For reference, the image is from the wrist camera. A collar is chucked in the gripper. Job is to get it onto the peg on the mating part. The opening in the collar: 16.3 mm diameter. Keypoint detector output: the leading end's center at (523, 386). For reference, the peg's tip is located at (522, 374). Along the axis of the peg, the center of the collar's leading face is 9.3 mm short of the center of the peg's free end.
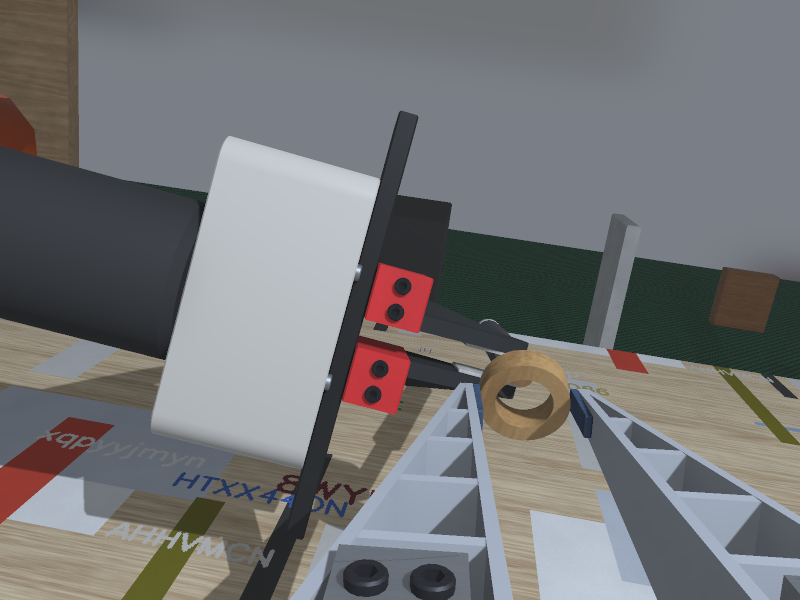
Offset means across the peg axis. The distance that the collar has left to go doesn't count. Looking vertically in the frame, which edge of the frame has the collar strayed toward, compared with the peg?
The bottom edge
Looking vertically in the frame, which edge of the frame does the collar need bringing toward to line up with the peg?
The top edge
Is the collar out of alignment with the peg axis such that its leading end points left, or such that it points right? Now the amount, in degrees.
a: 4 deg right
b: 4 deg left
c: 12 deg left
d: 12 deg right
a
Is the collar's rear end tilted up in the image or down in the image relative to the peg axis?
Down
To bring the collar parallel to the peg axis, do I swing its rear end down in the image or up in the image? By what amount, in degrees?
Up, 24 deg
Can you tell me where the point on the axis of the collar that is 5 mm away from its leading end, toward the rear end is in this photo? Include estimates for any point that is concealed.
(523, 396)
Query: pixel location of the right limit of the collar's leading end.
(567, 389)
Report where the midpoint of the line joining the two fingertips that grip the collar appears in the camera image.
(523, 395)
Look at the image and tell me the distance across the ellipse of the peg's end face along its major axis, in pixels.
25 px
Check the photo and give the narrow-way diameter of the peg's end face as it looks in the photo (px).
24 px
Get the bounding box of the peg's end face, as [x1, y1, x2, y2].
[509, 362, 534, 386]
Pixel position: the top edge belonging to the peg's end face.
(522, 362)
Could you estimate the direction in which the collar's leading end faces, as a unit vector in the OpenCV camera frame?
[0.13, -0.45, 0.88]
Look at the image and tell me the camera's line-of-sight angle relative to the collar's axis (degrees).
34 deg
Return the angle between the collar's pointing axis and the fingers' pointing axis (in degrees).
16 deg
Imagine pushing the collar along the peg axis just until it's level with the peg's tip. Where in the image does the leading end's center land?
(519, 381)
